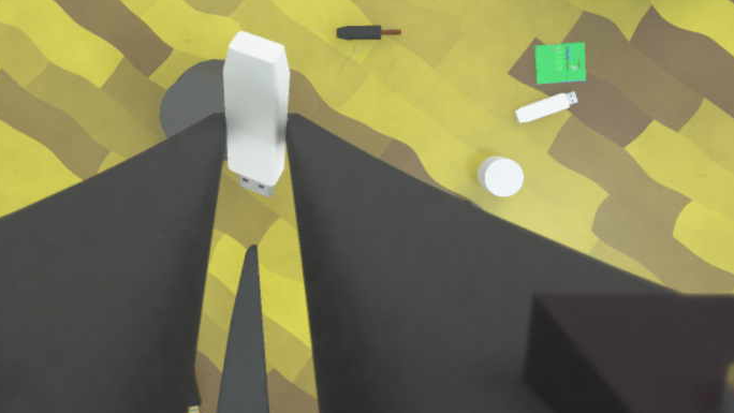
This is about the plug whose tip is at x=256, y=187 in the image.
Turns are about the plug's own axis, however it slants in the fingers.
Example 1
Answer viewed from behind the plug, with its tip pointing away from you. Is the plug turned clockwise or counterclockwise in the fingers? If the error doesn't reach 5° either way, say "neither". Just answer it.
clockwise
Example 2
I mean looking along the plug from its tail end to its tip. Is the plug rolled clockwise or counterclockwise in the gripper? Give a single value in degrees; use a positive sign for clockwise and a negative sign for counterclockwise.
25
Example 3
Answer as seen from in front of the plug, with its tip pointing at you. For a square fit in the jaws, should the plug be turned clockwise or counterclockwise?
clockwise
